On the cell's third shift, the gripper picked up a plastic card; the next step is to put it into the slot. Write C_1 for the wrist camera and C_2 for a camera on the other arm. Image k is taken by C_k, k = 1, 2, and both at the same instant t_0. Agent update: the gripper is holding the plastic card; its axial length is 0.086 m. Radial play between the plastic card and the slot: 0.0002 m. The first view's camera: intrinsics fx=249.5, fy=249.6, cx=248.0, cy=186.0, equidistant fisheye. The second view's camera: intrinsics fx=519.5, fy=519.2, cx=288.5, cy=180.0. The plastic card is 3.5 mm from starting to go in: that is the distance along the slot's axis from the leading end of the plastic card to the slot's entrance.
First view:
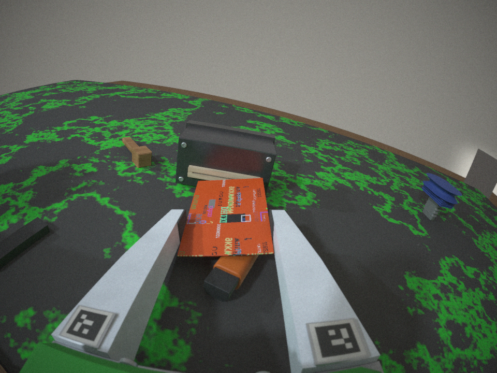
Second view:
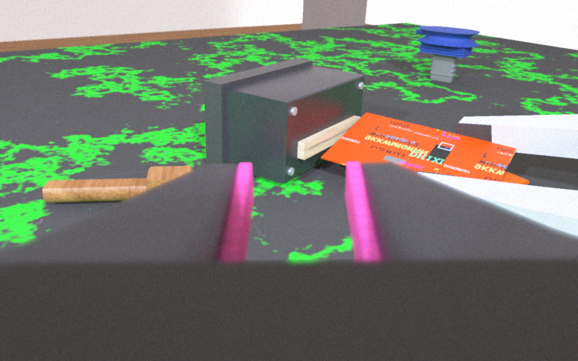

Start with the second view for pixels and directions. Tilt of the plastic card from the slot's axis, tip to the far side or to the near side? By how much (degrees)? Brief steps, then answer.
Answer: If it were straight, the plastic card would be seen about 64° from end-on
It's seen about 67° from end-on
Its back end leans 67 - 64 = 3° to the far side, so its tip points to the near side
Answer: 3° to the near side
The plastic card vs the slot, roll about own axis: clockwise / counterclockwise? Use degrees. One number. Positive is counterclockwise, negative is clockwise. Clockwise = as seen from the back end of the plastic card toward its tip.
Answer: 13
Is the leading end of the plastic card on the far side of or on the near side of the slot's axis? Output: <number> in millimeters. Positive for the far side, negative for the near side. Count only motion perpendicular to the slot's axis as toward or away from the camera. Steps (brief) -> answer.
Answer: The second view: tip at (344, 133), slot at (334, 136)
The first view: tip at (230, 179), slot at (223, 177)
Let g be the gap along the axis, d the offset away from the second view's camera, and s the offset downward in the second view
s ≈ -3.0 mm
In the second view it looks 5.3 mm out along the axis: 0.89 g + 0.45 d = 5.3
In the first view it looks 5.5 mm across the axis (right is positive): 0.94 d - 0.33 s = 5.5
Solving: g = 3.5 mm, d = 4.8 mm
Answer: 4.8
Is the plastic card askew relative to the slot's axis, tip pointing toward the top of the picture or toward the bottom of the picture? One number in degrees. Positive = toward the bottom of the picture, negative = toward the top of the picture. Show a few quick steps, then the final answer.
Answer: Tip at (344, 133)
50 mm back along its center line: (430, 156)
If it were straight, that would be at (430, 154)
The difference has a component of 1.9 px toward the bottom of the picture
At about 1.95 px/mm, that's 1.9 / 1.95 = 1.0 mm
Its back end leans asin(1.0 / 50) = 1° that way, so its tip points toward the top of the picture
Answer: -1
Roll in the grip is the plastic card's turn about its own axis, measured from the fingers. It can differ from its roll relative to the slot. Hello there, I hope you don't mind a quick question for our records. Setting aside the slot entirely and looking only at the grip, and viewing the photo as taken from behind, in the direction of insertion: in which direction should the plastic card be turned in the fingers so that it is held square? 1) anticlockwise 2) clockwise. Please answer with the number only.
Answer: 2
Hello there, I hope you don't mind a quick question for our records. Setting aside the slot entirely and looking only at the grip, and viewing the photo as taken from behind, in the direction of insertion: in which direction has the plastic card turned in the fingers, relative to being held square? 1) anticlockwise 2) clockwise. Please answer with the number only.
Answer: 1
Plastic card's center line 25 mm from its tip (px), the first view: (228, 195)
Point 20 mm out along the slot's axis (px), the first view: (221, 189)
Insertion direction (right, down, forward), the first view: [0.00, -0.47, 0.88]
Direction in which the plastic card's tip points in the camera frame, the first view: [-0.03, -0.51, 0.86]
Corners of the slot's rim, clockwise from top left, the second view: (309, 148), (356, 124), (356, 126), (309, 150)
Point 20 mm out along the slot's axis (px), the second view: (366, 144)
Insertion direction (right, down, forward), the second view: [-0.82, -0.26, 0.50]
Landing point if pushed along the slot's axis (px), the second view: (339, 132)
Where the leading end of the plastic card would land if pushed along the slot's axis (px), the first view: (230, 177)
